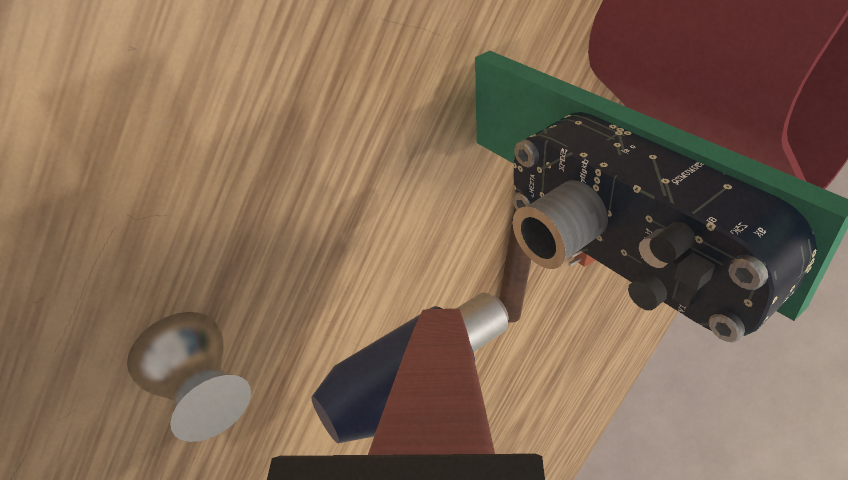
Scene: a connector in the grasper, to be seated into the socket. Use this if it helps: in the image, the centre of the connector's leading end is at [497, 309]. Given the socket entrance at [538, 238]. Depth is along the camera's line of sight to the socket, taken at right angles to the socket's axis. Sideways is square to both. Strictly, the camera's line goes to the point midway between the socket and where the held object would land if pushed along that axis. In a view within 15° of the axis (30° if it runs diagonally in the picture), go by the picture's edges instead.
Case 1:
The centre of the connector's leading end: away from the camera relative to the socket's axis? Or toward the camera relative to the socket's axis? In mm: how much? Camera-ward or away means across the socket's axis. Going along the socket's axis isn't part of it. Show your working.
Leading end at [497, 309], socket at [538, 238]
Gap along the axis ≈ 12.1 mm
Pushed straight in, it lands at [533, 283]
Its miss has a component of 30.2 px away from the camera
Scale that way ≈ 2.35 px/mm
Offset = 30.2 / 2.35 = 12.9 mm
Answer: Away, 12.9 mm
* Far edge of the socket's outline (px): [527, 246]
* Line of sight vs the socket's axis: 55 degrees
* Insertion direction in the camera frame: [0.78, -0.46, 0.43]
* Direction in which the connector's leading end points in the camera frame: [0.80, -0.42, 0.42]
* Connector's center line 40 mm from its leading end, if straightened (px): [357, 409]
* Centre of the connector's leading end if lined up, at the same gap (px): [499, 263]
